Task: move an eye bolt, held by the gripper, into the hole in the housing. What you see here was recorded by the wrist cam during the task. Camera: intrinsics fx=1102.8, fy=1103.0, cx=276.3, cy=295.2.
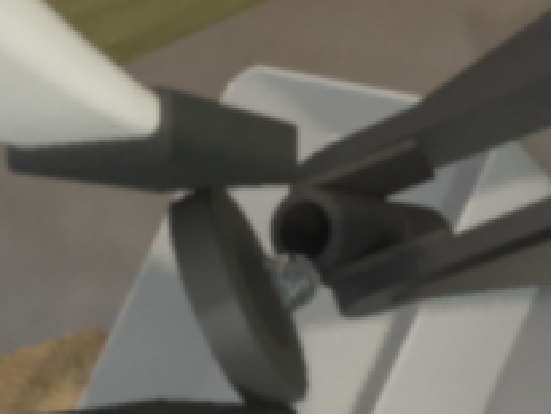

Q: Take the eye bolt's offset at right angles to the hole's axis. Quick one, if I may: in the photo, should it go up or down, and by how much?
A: Up, 7 mm
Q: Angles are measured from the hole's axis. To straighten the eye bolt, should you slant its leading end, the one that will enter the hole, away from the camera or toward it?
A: toward
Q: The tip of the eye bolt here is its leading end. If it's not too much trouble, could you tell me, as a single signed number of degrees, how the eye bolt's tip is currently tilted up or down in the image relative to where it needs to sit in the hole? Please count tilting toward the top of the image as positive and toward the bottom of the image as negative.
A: +2°
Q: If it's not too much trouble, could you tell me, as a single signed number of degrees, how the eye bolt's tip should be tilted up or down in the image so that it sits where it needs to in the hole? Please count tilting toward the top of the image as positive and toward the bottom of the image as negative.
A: -2°
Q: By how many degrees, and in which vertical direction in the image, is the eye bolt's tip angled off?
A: 2° up
